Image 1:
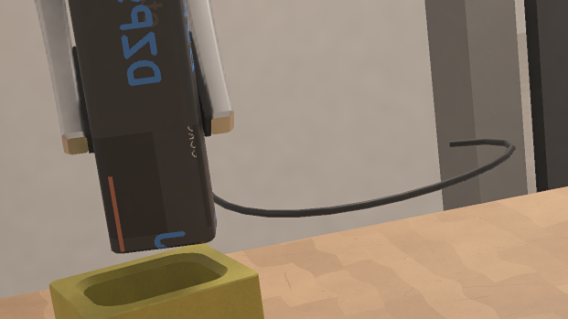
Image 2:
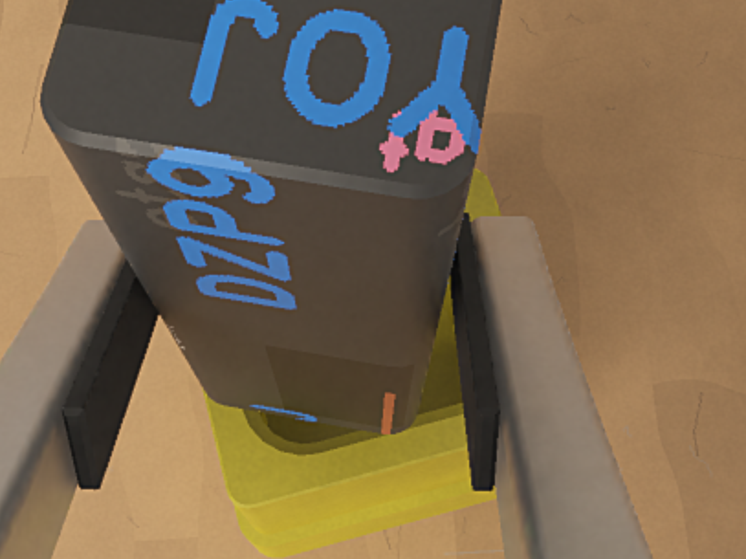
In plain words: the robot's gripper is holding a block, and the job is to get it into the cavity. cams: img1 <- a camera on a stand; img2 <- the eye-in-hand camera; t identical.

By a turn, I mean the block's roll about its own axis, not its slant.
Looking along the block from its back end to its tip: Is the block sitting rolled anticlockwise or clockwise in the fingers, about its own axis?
clockwise

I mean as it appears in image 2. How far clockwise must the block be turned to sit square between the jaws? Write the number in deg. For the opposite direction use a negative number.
-10

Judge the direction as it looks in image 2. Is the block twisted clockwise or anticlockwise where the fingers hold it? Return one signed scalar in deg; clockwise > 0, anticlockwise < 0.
10
